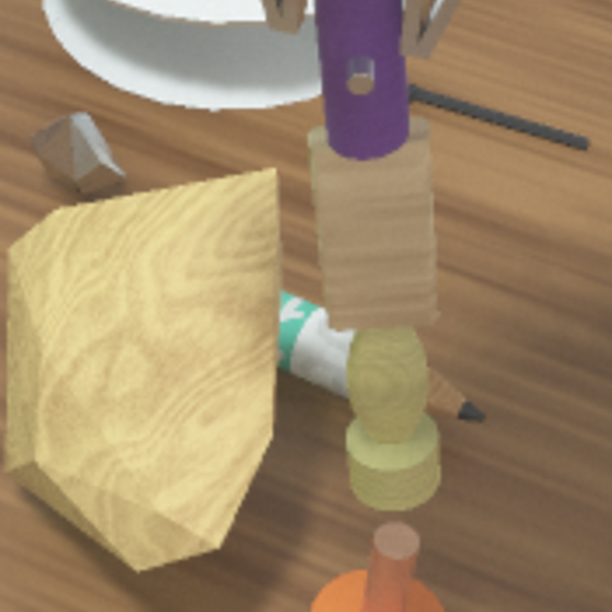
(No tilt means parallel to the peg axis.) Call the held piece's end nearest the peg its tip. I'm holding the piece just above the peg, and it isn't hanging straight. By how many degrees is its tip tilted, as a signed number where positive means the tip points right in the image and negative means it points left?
10°
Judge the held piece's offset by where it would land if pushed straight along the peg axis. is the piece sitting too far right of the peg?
no
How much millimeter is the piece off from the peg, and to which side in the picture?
2.1 mm to the left
